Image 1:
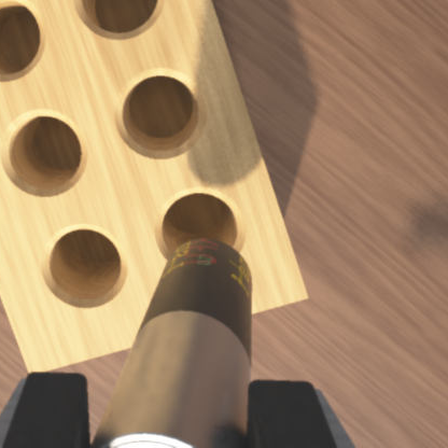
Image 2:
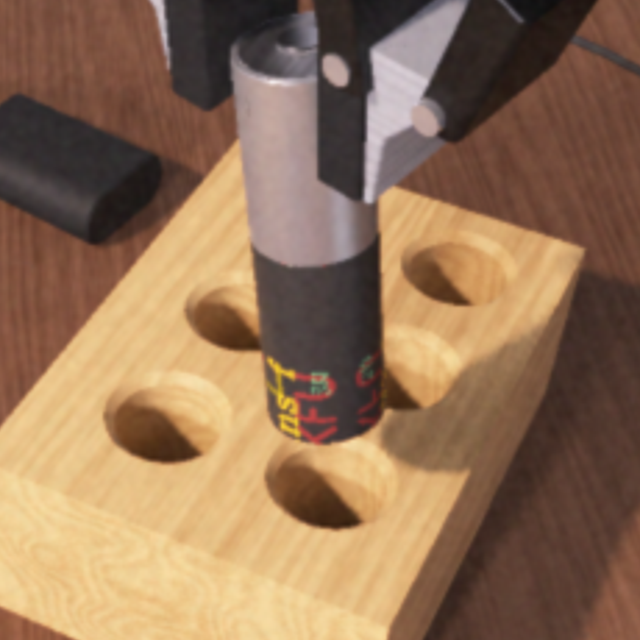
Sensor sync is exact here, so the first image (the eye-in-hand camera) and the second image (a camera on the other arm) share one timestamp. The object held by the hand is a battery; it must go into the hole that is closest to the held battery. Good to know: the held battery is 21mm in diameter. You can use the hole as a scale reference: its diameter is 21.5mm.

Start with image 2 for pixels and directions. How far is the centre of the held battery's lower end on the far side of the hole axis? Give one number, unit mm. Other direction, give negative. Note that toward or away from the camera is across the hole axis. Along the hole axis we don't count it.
-4.2
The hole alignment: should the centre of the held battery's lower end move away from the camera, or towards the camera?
Away
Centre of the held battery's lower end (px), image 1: [207, 279]
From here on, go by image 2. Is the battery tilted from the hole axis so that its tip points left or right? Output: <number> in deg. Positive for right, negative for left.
9
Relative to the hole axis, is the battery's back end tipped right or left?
Left
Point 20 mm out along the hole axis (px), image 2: [342, 405]
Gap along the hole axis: 23.5 mm
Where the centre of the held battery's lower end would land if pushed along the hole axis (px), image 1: [200, 248]
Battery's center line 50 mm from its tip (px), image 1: [180, 409]
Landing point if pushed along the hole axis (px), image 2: [315, 493]
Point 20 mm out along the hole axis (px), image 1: [205, 254]
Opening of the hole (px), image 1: [199, 231]
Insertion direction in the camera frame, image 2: [-0.03, 0.67, 0.75]
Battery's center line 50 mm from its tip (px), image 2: [309, 163]
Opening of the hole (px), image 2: [331, 479]
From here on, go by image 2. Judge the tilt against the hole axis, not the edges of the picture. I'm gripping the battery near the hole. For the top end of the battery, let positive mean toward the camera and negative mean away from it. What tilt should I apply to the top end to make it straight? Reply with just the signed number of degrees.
4
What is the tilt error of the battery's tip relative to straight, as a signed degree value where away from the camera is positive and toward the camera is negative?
-4°
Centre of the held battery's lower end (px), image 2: [326, 406]
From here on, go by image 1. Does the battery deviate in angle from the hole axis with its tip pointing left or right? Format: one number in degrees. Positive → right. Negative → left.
9
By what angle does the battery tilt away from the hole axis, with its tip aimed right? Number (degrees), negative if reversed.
9
